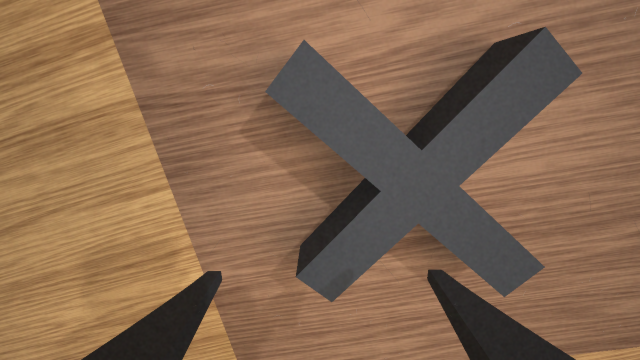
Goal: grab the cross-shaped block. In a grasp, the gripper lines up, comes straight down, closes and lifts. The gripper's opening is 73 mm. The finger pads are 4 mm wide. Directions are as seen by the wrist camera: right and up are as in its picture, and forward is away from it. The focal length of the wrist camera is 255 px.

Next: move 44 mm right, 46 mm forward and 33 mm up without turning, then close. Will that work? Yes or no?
Yes

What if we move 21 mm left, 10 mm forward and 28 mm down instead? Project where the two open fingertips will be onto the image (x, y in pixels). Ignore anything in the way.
(177, 336) and (363, 336)

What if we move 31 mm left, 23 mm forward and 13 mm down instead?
(172, 285) and (336, 284)

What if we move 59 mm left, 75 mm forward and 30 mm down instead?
(174, 278) and (287, 277)

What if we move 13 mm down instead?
(221, 312) and (427, 311)

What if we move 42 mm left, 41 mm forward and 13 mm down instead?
(171, 270) and (312, 269)

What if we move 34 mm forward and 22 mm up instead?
(248, 203) and (398, 202)

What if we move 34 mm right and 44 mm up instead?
(318, 152) and (525, 150)
